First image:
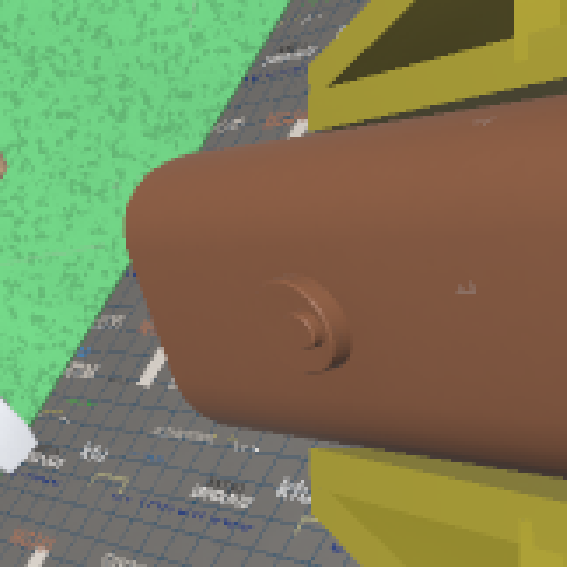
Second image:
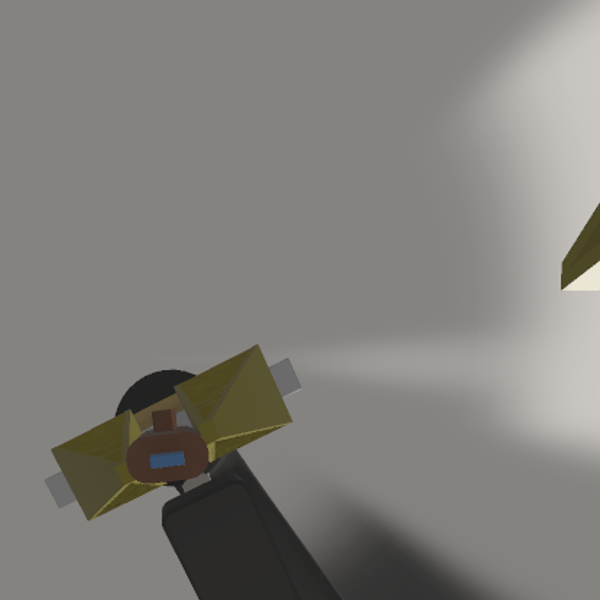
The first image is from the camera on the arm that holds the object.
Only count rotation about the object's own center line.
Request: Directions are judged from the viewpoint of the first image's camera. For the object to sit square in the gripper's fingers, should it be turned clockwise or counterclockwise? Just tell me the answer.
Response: clockwise
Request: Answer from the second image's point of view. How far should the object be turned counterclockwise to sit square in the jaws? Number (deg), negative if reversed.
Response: +19
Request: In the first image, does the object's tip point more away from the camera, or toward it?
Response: away
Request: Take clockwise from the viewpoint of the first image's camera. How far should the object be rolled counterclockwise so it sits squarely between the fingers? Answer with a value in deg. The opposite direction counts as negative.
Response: -19
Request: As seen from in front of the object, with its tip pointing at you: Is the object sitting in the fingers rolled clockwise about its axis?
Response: yes
